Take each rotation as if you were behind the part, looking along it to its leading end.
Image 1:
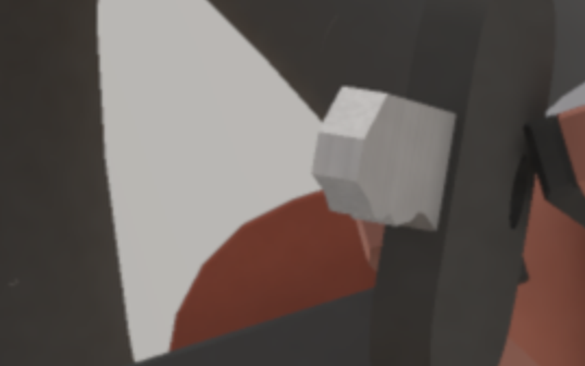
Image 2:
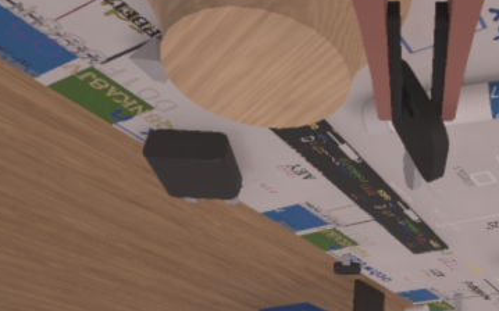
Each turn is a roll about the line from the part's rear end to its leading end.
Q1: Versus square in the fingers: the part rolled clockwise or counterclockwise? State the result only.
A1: Counterclockwise
